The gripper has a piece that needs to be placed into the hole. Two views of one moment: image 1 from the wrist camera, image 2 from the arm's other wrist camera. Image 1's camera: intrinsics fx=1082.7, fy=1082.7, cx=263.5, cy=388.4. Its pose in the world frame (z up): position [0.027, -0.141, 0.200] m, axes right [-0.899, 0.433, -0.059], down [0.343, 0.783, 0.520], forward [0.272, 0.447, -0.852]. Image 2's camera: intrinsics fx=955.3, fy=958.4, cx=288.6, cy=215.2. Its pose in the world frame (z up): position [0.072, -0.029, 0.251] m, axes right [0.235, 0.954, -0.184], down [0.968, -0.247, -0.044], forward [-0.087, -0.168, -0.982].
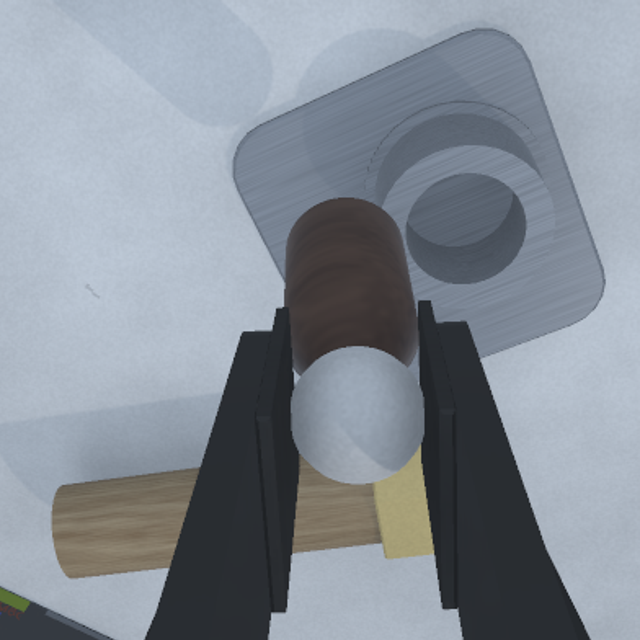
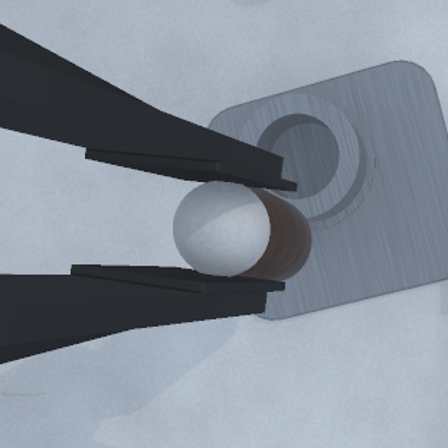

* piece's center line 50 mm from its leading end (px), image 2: (221, 228)
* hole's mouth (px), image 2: (296, 156)
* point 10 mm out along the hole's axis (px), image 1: (471, 253)

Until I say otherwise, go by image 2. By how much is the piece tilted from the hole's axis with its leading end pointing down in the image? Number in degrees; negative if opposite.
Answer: 1.5

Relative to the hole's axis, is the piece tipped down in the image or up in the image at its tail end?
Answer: up
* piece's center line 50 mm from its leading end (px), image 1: (357, 416)

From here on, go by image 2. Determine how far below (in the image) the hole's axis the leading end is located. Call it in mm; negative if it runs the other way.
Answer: 20.8

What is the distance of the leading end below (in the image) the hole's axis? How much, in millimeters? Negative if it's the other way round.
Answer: 20.8
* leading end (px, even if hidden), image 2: (270, 240)
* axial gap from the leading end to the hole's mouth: 10.4 mm
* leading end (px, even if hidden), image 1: (344, 251)
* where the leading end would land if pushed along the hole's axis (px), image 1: (344, 227)
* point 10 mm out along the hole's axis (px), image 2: (289, 151)
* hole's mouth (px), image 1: (465, 230)
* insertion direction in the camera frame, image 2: [0.18, 0.04, 0.98]

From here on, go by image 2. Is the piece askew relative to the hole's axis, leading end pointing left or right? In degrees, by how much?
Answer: left, 1.3°
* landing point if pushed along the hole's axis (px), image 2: (279, 241)

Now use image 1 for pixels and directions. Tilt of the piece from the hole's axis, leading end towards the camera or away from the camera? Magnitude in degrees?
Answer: towards, 1.3°
